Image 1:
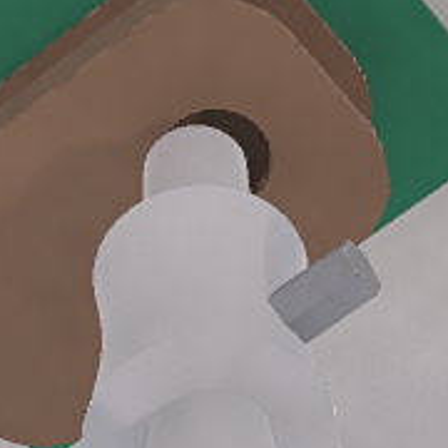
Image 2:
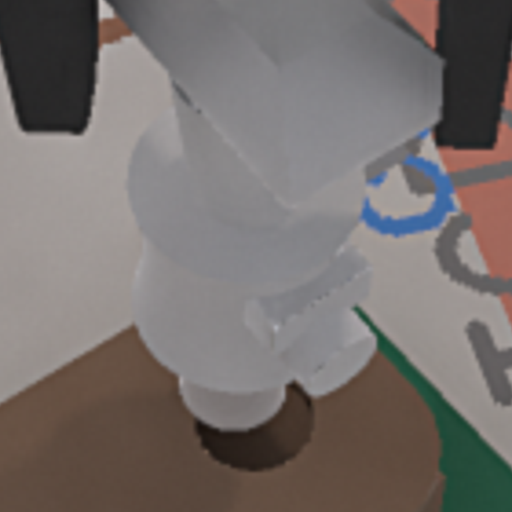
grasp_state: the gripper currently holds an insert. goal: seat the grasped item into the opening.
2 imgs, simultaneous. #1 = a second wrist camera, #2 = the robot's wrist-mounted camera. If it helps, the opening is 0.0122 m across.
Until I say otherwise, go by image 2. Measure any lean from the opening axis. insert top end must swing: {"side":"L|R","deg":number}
{"side":"L","deg":3}
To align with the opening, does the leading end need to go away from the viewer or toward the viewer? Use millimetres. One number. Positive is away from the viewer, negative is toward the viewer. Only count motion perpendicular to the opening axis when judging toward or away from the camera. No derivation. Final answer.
-2
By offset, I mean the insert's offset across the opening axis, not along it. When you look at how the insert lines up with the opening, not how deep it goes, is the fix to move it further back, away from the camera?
No
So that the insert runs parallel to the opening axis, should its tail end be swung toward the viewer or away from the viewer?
Away
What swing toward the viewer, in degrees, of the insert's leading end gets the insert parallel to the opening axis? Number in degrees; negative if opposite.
5
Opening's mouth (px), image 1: (215, 160)
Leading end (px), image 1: (195, 167)
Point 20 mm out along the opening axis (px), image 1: (212, 267)
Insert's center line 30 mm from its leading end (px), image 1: (206, 375)
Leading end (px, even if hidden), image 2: (233, 384)
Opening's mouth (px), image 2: (254, 418)
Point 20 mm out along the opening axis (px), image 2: (250, 306)
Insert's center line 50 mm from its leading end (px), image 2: (253, 82)
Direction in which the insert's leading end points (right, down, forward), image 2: [-0.07, 0.55, 0.83]
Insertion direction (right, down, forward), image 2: [-0.01, 0.62, 0.79]
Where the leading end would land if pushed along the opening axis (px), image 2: (234, 405)
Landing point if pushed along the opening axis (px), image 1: (196, 148)
